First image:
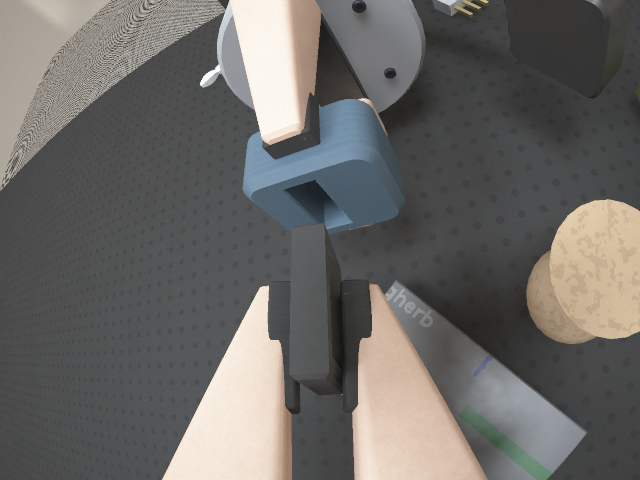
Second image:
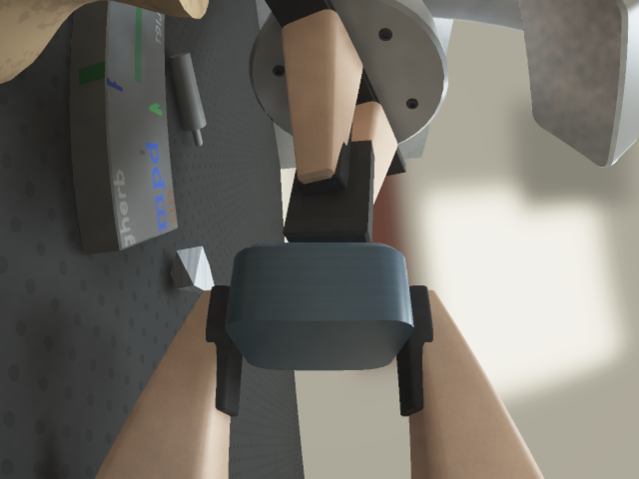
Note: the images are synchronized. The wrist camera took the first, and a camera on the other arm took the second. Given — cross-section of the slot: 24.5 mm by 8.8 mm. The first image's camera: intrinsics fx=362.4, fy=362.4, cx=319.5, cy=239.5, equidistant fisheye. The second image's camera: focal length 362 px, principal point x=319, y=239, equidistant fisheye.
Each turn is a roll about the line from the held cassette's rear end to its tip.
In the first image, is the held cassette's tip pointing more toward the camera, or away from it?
Away
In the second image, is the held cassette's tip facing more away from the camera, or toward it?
Toward
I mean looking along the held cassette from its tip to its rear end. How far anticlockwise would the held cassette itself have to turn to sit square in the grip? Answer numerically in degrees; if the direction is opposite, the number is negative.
11.7
